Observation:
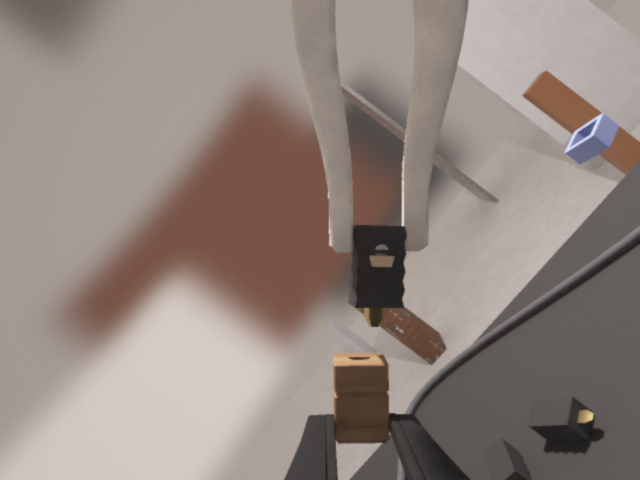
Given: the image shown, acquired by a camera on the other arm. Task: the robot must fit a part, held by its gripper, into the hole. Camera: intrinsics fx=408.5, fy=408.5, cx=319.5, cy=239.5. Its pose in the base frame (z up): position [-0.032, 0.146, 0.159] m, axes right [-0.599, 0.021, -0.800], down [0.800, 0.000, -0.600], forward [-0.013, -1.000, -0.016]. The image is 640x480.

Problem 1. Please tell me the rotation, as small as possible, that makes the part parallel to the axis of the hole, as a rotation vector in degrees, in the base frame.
[1, 2, 2]
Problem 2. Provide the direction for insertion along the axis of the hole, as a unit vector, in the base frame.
[0.79, 0.00, -0.61]
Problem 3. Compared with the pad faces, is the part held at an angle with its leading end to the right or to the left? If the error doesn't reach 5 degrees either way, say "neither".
neither
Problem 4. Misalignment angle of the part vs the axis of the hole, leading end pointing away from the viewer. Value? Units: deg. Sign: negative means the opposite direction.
2
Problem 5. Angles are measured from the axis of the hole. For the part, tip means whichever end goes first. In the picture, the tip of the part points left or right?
left
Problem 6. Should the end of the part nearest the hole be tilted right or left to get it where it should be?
right
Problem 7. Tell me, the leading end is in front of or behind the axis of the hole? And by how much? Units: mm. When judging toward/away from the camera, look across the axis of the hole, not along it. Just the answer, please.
1.0 mm behind
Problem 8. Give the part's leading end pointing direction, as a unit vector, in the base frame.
[0.82, -0.04, -0.58]
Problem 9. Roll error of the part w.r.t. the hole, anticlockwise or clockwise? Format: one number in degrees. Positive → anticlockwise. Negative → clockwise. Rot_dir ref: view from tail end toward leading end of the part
6
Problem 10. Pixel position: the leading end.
(374, 326)
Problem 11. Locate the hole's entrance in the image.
(359, 358)
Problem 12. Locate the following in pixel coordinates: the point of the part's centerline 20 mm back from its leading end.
(376, 262)
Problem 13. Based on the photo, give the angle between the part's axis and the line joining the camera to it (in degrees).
76
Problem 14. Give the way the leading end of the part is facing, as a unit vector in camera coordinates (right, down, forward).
[-0.03, 1.00, 0.04]
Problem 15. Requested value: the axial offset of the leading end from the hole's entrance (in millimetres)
9.6
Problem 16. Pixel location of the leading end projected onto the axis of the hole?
(359, 327)
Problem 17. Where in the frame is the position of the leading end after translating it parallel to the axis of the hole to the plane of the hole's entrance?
(374, 357)
